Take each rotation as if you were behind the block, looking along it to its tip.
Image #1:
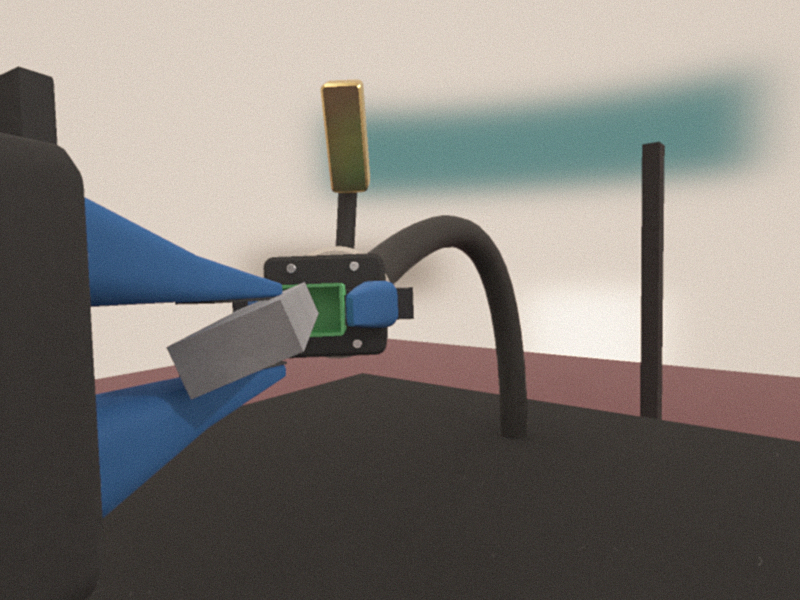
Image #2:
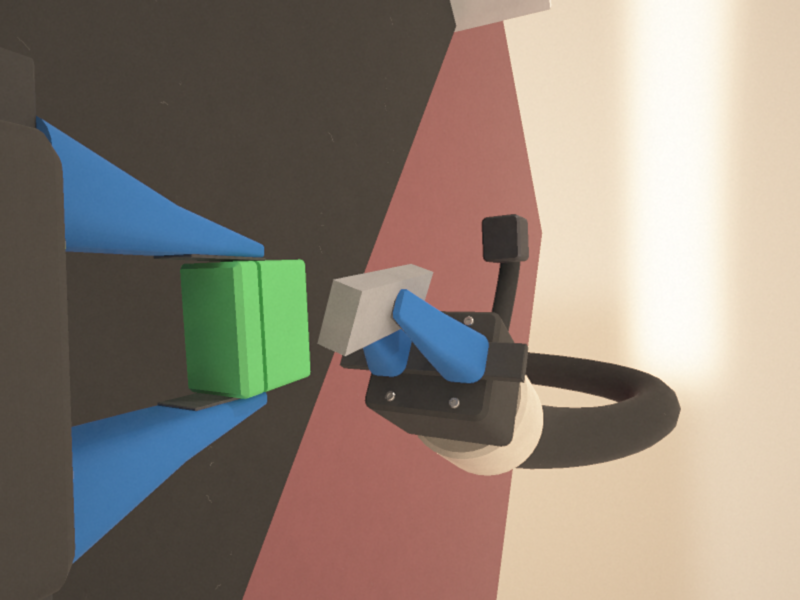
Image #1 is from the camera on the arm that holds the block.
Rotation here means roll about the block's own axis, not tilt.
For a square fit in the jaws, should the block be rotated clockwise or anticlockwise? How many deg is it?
21° clockwise
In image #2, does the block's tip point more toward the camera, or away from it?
toward
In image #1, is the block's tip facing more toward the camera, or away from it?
away
